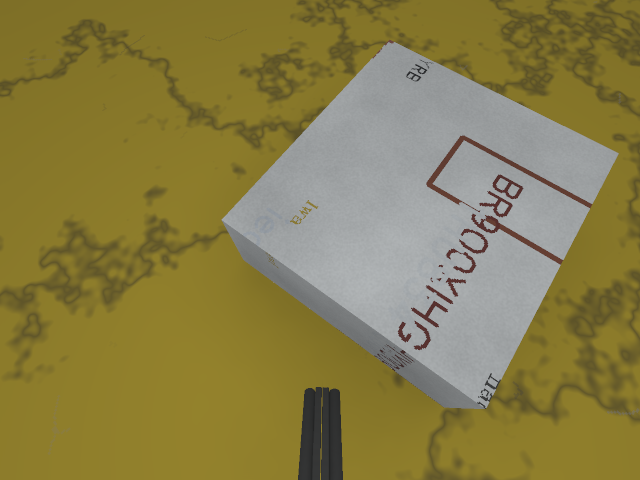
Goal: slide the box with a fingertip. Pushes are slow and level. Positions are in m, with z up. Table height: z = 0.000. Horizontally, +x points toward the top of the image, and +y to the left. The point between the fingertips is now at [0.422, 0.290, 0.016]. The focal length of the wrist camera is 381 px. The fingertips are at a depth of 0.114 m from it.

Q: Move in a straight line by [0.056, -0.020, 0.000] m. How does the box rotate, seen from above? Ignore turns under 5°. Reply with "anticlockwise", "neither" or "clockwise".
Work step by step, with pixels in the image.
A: The push goes from [321, 403] to [376, 232].
In the image, it goes mostly up.
The center of mass is at [414, 211].
The push's line passes left of the center of mass.
Pushing up, left of the center of mass, turns it clockwise.
Answer: clockwise
